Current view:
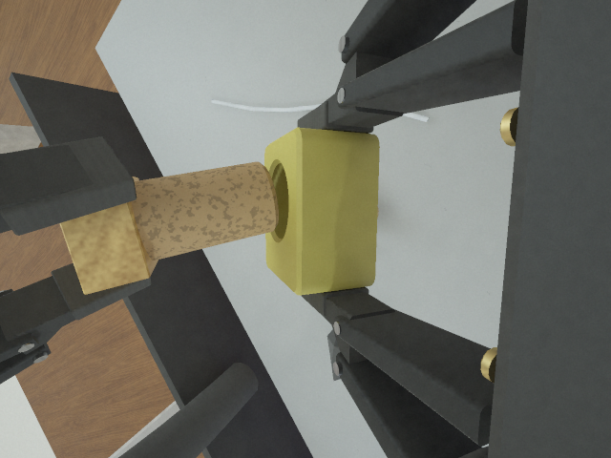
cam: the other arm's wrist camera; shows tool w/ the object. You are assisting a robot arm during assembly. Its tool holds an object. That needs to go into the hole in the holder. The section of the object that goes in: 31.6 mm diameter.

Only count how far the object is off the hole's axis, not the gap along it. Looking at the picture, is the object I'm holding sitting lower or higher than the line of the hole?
higher
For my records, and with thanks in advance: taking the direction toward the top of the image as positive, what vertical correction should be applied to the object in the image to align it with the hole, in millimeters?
-2.4 mm
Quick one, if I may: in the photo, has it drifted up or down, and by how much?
Up, 2.4 mm
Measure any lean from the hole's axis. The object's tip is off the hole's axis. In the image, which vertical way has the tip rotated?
Up
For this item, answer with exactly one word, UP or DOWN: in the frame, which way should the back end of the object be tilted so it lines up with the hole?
UP
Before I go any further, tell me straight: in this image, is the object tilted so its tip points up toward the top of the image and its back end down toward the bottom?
Yes
